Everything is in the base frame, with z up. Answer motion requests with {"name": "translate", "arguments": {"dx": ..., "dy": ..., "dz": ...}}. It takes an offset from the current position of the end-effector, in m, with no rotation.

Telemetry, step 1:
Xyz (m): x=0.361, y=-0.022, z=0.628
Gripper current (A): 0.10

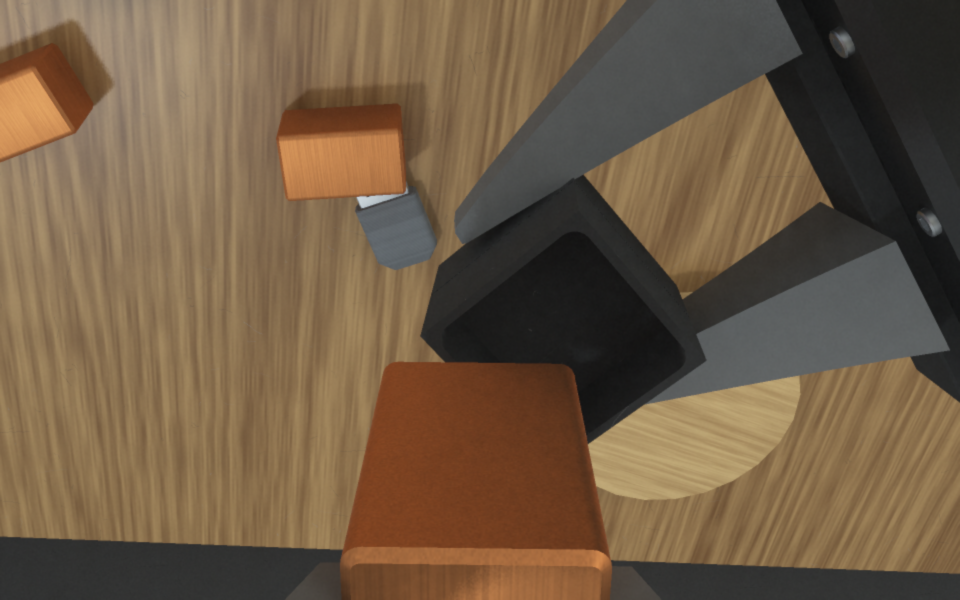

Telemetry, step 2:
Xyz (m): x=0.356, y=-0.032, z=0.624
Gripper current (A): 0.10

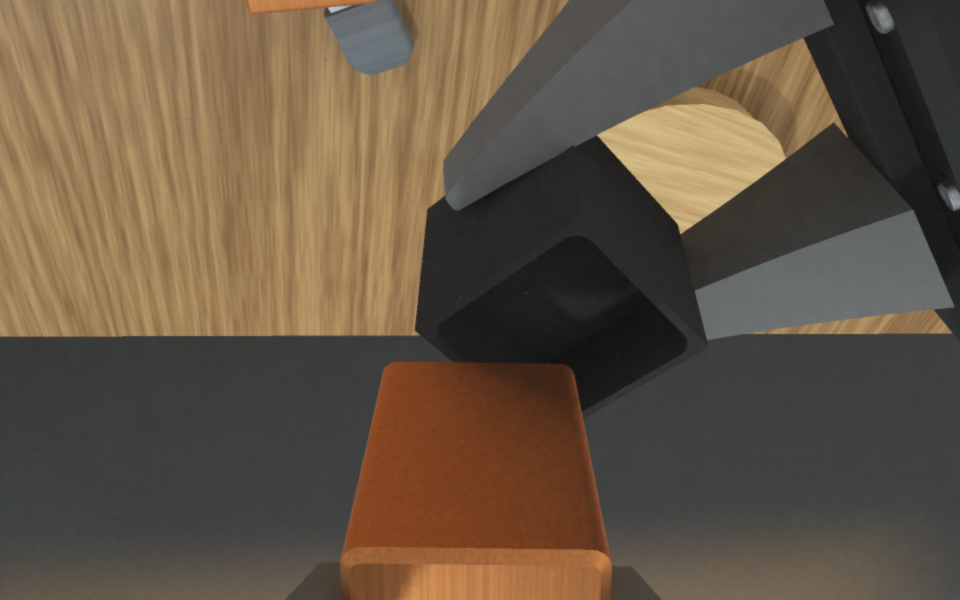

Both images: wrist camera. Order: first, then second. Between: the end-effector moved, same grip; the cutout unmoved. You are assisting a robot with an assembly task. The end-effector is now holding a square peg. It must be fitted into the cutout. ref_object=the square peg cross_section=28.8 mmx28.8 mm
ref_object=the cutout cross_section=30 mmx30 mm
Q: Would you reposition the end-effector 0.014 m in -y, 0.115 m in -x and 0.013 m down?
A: {"name": "translate", "arguments": {"dx": -0.115, "dy": -0.014, "dz": -0.013}}
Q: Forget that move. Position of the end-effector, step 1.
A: x=0.361, y=-0.022, z=0.628
